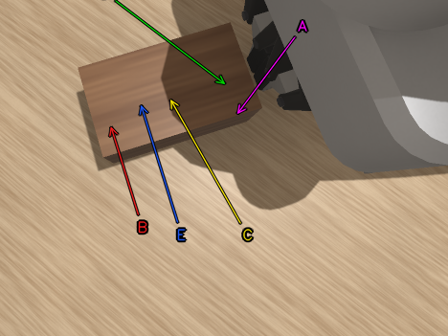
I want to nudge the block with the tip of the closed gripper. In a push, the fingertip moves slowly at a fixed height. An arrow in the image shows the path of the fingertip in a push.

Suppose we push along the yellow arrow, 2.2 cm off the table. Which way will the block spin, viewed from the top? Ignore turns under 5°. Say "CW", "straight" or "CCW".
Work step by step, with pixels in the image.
The push goes from (240, 223) to (171, 100).
In the image, it goes mostly up.
The center of mass is at (168, 96).
The push's line passes through the center of mass.
Pushing up, through the center of mass, slides it with almost no turn.
Answer: straight
